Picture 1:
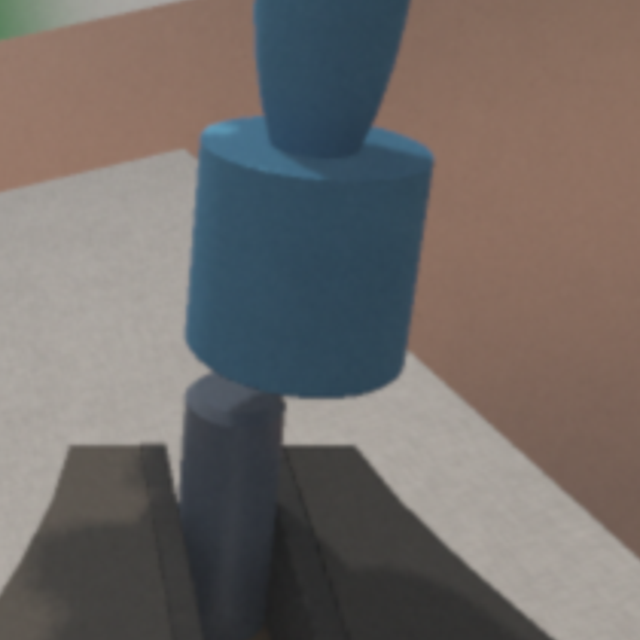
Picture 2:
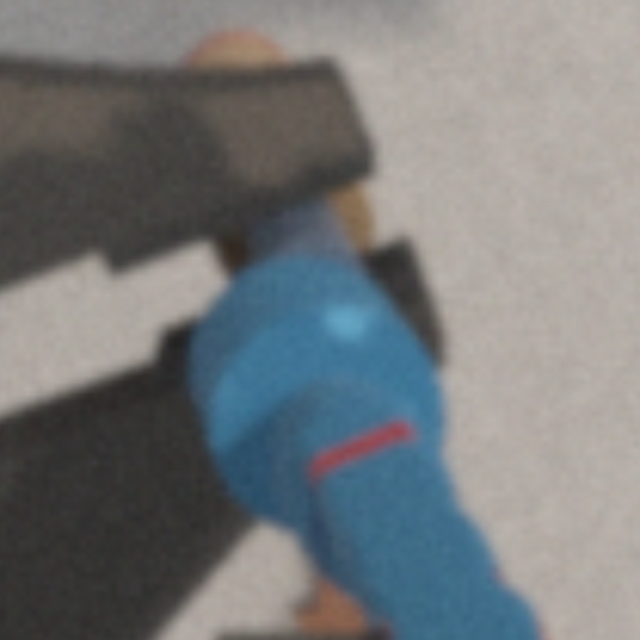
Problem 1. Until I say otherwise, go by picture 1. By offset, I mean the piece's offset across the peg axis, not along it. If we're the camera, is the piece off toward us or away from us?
toward us
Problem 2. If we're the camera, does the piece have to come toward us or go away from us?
away from us
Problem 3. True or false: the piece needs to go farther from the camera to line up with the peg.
True
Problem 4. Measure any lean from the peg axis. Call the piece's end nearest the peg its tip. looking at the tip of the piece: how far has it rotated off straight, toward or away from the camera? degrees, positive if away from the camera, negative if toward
-3°
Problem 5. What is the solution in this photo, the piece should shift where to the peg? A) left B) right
A
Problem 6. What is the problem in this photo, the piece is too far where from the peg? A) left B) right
B
